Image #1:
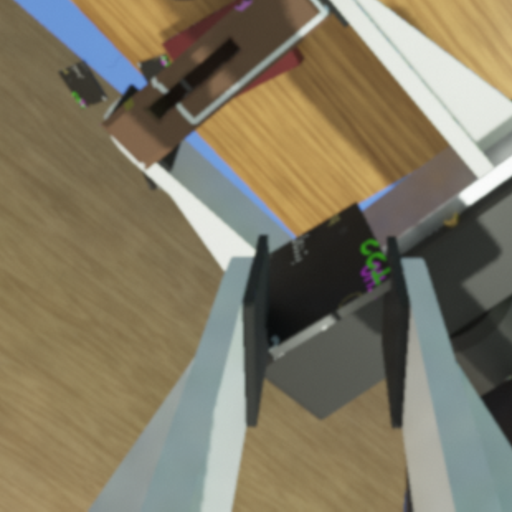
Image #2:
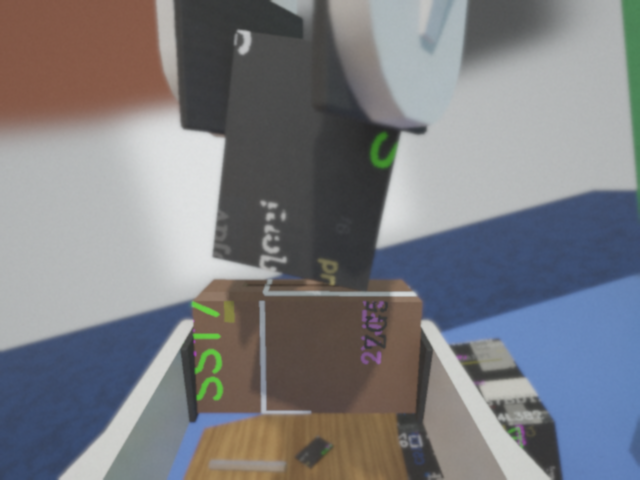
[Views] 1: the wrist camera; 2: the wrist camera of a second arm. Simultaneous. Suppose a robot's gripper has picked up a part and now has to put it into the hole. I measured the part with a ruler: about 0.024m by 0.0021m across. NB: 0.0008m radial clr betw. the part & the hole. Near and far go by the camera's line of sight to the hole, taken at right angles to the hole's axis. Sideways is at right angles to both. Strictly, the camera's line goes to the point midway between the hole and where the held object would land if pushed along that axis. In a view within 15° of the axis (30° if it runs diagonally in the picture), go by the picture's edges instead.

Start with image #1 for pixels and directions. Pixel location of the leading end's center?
(311, 233)

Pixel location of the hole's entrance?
(193, 80)

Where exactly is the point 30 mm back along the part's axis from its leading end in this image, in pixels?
(332, 310)

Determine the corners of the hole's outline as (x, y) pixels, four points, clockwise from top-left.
(146, 109), (229, 37), (241, 50), (158, 121)

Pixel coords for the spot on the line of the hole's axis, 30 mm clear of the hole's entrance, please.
(153, 121)

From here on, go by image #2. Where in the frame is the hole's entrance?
(293, 283)

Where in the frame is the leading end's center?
(288, 273)

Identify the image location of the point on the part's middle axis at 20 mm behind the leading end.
(310, 138)

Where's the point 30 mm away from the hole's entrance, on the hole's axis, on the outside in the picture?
(293, 171)

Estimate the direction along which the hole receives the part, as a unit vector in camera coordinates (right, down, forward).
[-0.01, 0.99, 0.17]

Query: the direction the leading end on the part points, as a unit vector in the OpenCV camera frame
[-0.17, 0.96, 0.22]

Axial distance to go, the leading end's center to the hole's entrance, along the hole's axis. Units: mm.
14 mm

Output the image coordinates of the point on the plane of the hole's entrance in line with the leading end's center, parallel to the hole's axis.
(288, 360)

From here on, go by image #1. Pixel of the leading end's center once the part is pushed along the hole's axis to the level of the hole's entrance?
(313, 203)

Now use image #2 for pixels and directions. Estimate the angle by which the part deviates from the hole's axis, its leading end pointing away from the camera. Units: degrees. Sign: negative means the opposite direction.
4

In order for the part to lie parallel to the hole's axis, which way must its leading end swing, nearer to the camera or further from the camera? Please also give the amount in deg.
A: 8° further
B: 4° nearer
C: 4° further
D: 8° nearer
B

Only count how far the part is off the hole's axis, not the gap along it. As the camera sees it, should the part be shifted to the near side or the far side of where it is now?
the far side

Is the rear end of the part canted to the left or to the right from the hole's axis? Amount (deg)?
Right, 9°

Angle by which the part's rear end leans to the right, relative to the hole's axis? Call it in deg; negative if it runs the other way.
9

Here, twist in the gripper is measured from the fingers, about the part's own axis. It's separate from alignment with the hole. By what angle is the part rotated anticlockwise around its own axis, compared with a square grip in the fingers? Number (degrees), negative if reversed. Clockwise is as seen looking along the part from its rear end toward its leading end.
31

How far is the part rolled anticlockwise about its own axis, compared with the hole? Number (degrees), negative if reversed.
-10

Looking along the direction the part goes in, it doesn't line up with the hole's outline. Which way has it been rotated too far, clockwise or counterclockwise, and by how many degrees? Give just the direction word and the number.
clockwise 10
